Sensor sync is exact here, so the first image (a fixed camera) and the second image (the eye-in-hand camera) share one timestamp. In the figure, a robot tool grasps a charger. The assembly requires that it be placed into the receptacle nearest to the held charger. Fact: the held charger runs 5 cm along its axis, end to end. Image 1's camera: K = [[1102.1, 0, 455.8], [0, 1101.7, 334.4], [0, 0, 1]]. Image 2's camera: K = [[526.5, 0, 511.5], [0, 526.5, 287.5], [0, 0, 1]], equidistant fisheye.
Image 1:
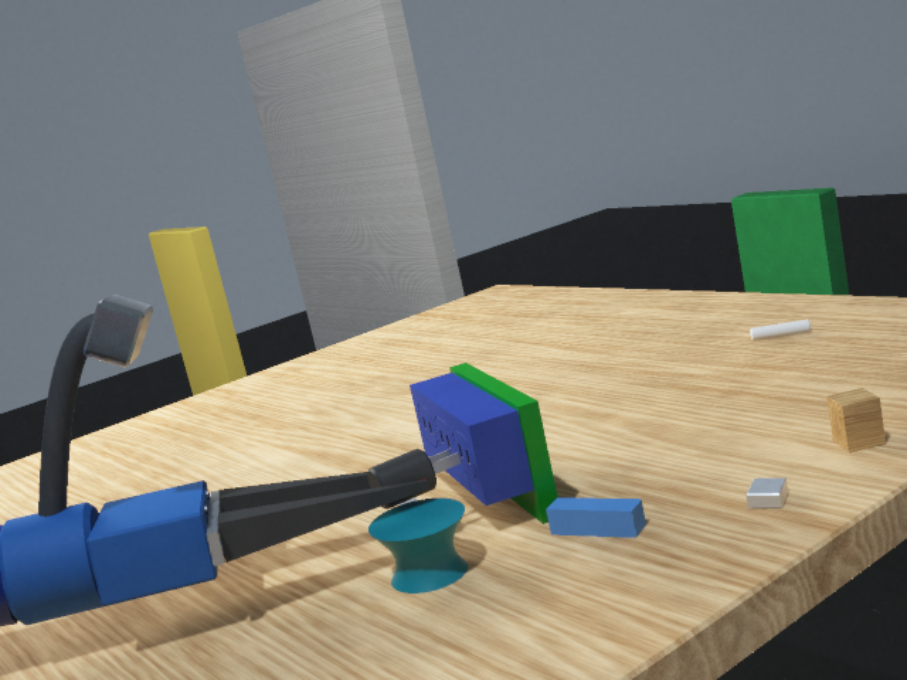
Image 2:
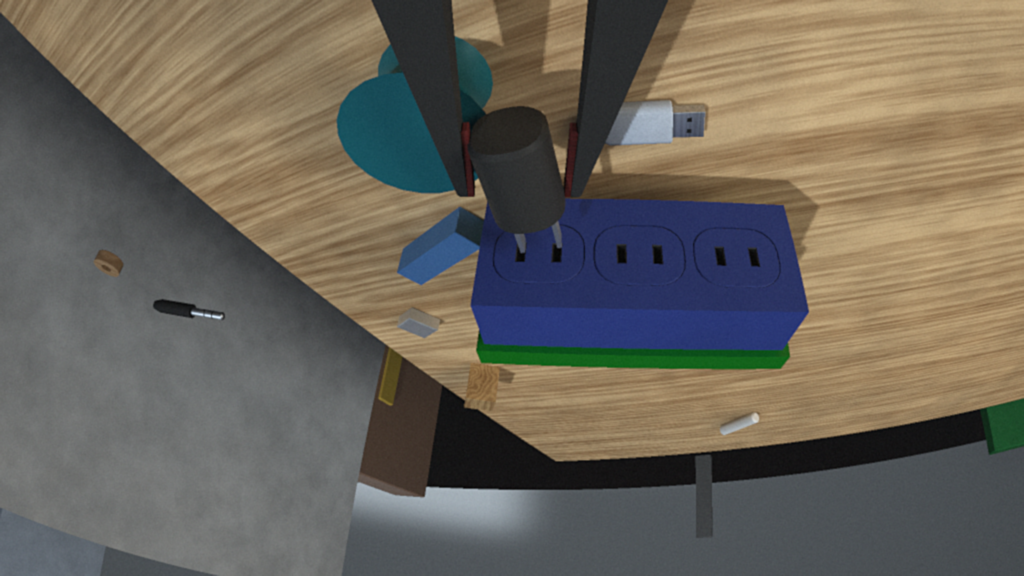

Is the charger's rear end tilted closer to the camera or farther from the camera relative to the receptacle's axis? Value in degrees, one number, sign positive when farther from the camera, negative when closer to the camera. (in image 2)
4.0

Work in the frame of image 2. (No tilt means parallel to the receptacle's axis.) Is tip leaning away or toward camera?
toward

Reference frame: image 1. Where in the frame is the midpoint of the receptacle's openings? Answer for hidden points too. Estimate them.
(464, 454)

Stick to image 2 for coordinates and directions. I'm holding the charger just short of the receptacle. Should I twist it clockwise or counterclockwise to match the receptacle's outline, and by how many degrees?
Clockwise, 4.7 degrees.

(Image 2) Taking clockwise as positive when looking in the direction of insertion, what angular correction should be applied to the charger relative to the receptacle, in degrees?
4.7°

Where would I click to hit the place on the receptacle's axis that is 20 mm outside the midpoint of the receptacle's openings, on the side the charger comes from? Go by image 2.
(534, 215)

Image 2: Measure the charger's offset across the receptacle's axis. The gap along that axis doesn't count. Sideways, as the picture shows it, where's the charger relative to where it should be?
Too far right

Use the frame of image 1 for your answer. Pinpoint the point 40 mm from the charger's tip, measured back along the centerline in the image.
(392, 482)

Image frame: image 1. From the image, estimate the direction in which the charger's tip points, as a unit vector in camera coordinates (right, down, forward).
[0.87, -0.33, 0.38]

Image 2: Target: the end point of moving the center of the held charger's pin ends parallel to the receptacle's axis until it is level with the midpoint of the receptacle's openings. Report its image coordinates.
(542, 252)

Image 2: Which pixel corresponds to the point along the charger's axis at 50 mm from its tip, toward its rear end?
(506, 129)

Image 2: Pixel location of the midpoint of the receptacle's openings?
(538, 252)

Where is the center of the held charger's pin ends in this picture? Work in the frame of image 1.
(455, 456)

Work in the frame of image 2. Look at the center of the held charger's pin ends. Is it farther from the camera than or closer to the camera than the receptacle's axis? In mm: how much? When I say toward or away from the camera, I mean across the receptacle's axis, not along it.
closer, 0.2 mm

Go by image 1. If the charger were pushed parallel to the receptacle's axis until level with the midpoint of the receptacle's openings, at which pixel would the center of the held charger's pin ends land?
(463, 453)

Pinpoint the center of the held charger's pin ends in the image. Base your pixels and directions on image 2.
(541, 243)

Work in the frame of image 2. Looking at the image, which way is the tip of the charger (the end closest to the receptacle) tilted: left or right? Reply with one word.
right

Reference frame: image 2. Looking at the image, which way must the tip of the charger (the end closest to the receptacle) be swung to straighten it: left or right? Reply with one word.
left

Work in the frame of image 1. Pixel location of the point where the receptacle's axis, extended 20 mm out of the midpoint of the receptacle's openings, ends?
(431, 464)
